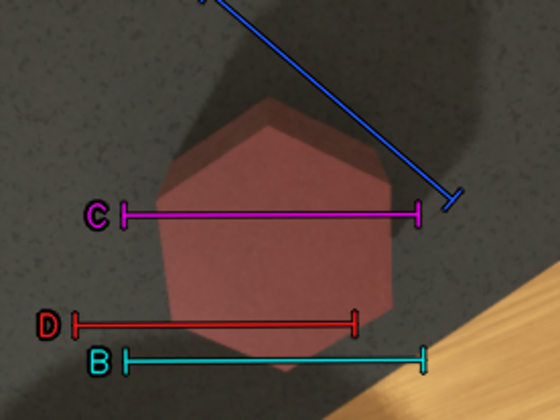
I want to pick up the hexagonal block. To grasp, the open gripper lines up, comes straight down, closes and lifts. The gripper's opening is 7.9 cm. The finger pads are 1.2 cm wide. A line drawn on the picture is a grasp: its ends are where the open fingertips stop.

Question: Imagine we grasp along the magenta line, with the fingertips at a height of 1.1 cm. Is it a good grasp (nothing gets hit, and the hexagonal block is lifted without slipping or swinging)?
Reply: Yes.
